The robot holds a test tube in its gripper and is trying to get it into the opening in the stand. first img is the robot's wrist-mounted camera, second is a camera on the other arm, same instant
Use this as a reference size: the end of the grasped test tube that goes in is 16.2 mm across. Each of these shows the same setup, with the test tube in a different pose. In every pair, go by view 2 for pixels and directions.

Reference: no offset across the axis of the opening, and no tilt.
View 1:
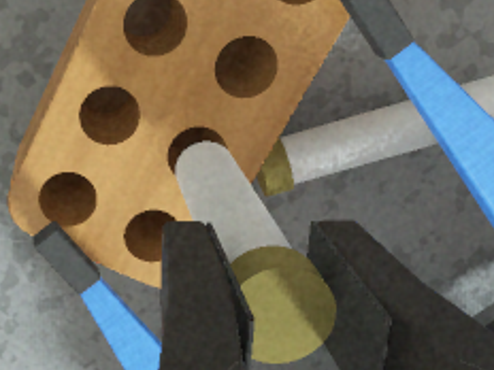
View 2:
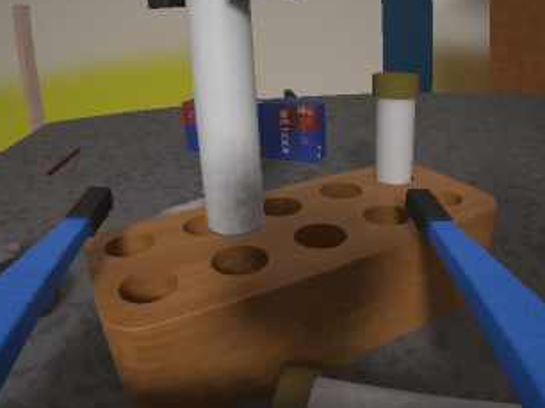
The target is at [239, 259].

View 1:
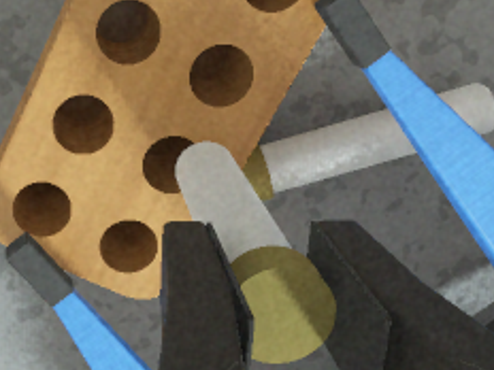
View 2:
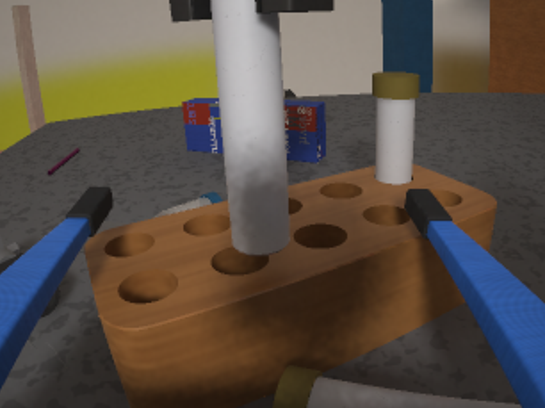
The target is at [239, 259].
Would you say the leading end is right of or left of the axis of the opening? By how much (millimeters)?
7 mm right
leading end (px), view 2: [261, 243]
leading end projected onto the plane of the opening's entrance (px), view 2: [262, 264]
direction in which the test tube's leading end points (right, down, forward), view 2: [0.06, 0.92, 0.40]

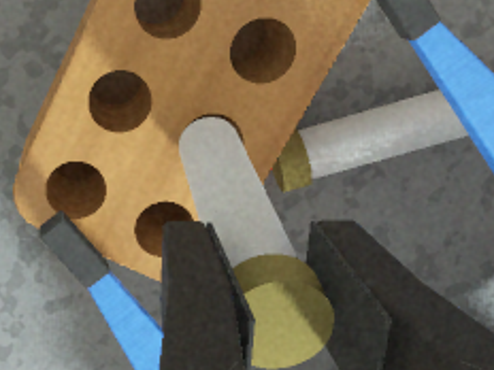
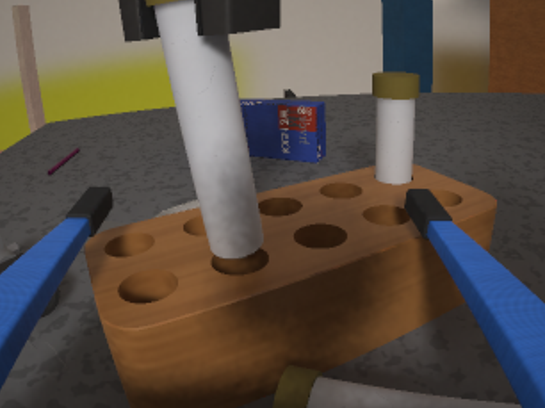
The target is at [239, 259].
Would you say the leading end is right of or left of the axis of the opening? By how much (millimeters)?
0 mm
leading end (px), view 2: [237, 244]
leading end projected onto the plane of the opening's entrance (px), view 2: [238, 256]
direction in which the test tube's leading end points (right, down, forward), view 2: [0.15, 0.85, 0.50]

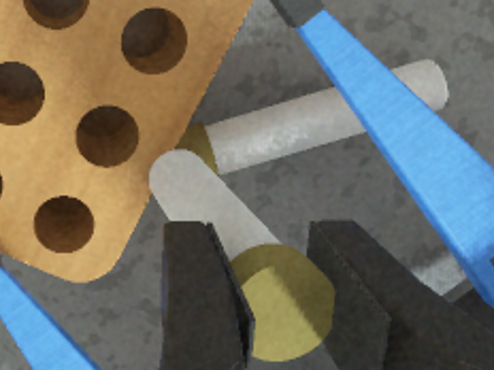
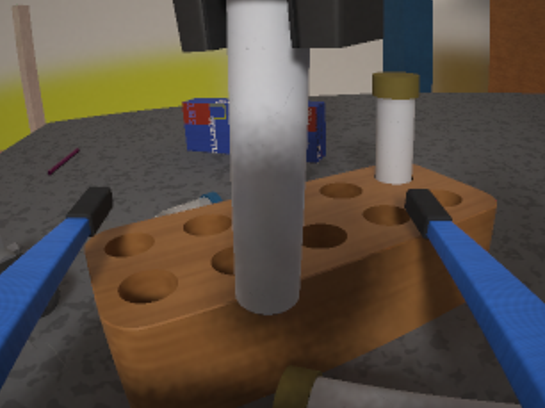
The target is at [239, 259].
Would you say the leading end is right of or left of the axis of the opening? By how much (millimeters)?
7 mm right
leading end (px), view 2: [267, 296]
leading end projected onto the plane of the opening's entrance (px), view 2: [267, 298]
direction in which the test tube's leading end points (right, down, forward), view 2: [0.00, 0.89, 0.46]
